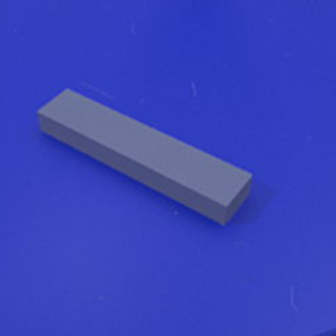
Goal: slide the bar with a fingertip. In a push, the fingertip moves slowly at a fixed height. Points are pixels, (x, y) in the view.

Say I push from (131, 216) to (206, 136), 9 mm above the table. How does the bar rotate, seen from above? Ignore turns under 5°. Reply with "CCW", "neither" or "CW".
CCW
